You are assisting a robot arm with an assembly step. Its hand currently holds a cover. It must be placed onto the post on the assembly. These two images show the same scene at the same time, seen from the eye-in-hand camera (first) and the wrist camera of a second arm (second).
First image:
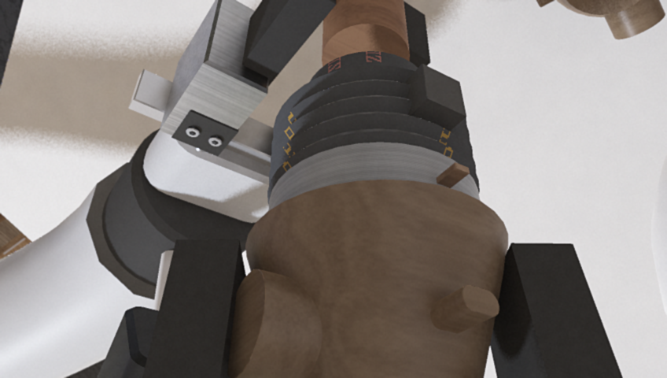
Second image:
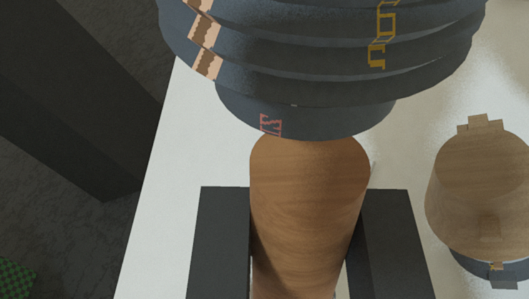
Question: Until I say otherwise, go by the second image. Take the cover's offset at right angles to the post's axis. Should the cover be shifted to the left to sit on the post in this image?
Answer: No
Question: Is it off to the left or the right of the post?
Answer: left
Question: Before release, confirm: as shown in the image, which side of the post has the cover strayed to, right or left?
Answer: Left
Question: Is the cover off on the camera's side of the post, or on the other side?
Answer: the other side
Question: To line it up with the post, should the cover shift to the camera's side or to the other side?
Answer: the camera's side
